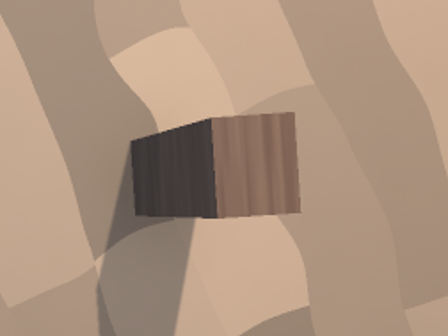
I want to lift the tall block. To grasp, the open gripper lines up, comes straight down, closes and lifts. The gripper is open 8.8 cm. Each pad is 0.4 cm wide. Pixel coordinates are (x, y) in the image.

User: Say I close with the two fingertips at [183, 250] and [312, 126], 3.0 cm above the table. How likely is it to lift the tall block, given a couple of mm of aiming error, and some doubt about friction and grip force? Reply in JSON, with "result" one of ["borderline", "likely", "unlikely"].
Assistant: {"result": "unlikely"}
